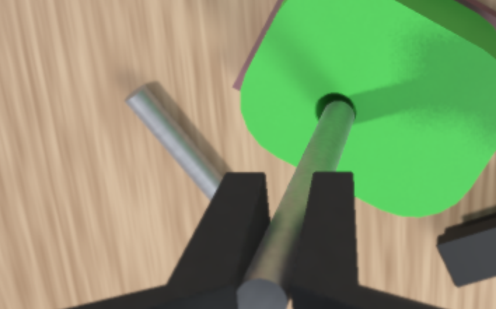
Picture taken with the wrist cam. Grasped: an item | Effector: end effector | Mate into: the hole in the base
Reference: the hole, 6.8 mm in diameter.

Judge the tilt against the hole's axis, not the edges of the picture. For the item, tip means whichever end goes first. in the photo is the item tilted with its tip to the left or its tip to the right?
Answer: right
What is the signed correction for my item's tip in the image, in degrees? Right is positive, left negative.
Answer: -3°
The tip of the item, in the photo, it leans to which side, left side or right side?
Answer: right
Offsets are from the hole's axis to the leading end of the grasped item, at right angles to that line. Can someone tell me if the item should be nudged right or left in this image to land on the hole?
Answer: It should be nudged left.
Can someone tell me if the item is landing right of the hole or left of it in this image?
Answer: It's landing right of it.
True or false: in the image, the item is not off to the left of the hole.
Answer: True
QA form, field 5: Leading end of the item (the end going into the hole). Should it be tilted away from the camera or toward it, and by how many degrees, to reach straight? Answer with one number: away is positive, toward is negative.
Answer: -6°
